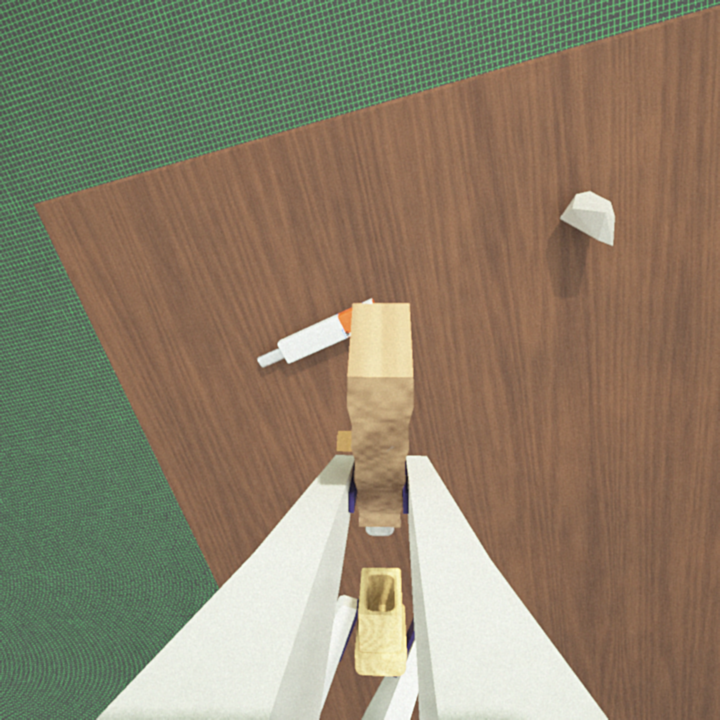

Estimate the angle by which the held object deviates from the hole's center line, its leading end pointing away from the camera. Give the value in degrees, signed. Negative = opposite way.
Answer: 32
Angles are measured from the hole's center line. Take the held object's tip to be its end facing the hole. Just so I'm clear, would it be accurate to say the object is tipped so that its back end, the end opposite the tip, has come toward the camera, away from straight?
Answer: Yes
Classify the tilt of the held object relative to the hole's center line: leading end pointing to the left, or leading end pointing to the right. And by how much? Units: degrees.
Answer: 0 degrees
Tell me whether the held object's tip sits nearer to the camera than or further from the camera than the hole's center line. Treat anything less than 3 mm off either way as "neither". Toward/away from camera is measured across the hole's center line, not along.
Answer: further
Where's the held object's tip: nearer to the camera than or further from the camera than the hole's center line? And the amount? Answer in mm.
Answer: 4.4 mm further
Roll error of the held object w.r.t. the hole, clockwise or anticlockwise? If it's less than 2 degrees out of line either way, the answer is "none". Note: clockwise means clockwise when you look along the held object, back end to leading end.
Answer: none
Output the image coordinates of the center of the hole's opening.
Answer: (380, 590)
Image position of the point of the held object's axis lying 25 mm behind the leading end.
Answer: (379, 476)
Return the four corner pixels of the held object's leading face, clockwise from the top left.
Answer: (367, 491), (392, 491), (393, 535), (365, 534)
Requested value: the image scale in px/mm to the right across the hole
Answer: 3.1
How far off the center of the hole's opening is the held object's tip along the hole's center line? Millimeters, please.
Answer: 26.1 mm
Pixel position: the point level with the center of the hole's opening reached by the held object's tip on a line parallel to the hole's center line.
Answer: (380, 579)
